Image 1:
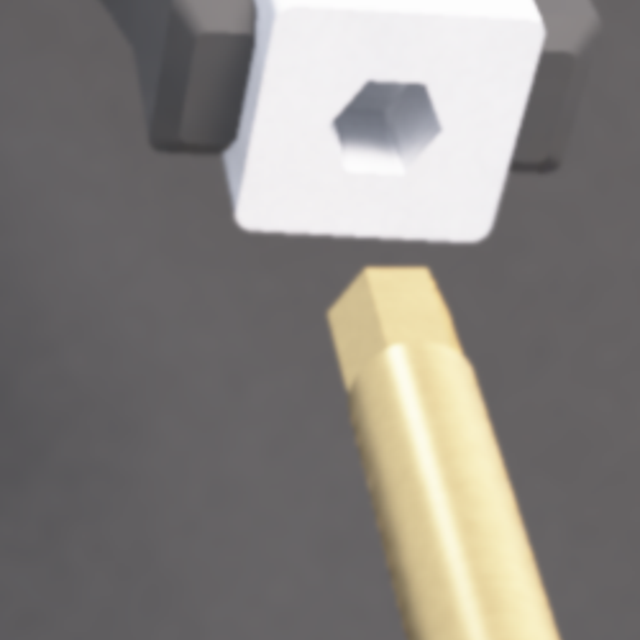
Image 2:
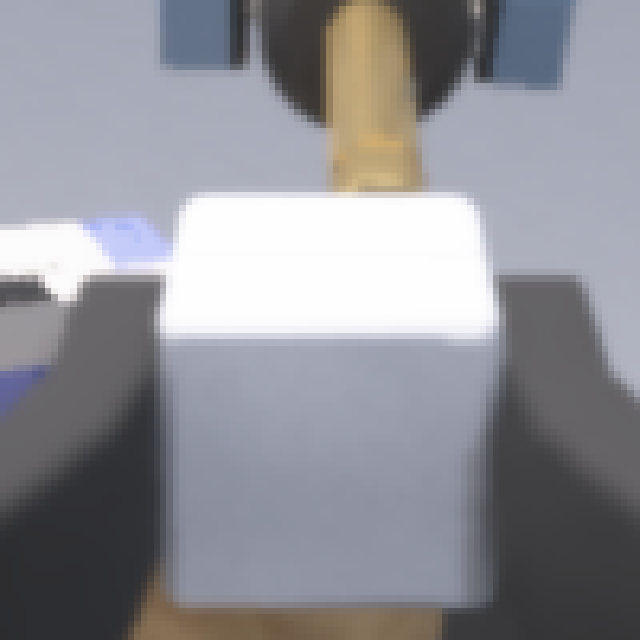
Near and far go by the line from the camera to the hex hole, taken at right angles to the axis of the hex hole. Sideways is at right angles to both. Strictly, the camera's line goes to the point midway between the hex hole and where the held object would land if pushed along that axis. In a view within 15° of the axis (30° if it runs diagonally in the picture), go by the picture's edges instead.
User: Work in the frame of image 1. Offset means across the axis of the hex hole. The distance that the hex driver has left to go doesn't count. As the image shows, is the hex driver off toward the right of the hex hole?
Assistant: No

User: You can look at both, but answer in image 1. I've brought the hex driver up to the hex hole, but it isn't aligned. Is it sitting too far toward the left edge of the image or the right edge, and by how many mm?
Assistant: The left edge, 4 mm

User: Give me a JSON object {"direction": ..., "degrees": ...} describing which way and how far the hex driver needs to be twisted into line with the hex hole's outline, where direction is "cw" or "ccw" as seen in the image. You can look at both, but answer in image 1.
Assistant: {"direction": "cw", "degrees": 3}

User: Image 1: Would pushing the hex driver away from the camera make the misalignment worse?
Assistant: No

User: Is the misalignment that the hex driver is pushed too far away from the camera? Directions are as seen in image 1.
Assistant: No

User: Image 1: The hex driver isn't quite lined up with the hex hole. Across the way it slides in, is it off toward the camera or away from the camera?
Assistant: toward
